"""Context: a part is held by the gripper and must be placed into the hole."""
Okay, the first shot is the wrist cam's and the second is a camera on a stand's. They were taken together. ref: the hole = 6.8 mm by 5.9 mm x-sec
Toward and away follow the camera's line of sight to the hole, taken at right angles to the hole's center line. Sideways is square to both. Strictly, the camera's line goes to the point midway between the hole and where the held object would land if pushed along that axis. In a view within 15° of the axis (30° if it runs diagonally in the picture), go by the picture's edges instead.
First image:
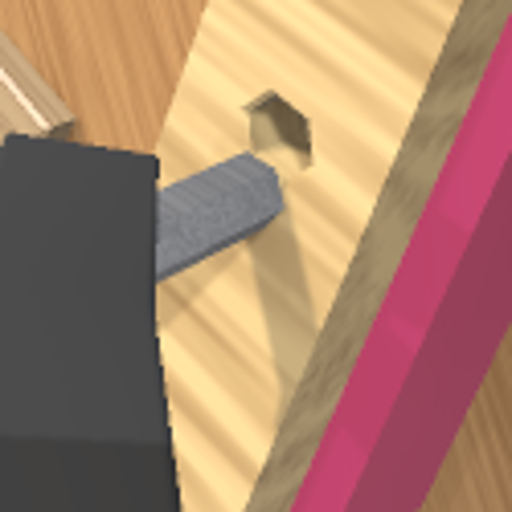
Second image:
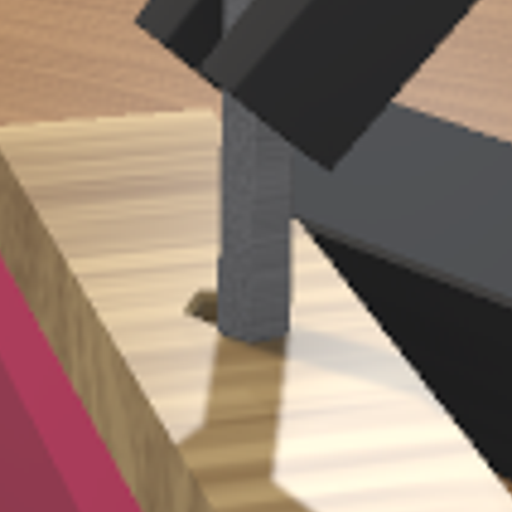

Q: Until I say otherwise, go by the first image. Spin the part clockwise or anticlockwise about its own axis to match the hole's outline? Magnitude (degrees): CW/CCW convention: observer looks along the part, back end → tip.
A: 10° clockwise
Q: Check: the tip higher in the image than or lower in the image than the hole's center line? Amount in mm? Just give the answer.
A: 2.7 mm lower
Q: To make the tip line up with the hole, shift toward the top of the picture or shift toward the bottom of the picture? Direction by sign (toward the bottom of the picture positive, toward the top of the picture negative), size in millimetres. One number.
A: -2.7
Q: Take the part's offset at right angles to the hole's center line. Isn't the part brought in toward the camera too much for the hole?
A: No
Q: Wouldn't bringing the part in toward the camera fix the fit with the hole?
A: Yes
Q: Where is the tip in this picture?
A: [258, 188]
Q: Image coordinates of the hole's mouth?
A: [275, 140]
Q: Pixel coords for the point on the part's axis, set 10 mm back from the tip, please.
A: [171, 230]
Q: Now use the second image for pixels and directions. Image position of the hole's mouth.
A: [234, 307]
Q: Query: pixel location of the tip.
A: [253, 329]
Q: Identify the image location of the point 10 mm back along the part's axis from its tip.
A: [257, 200]
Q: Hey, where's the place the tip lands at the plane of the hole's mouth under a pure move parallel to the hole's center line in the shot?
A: [253, 331]
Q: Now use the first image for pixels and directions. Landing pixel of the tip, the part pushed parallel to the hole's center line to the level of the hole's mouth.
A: [259, 187]
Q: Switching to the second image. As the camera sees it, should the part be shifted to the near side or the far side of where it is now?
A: the far side
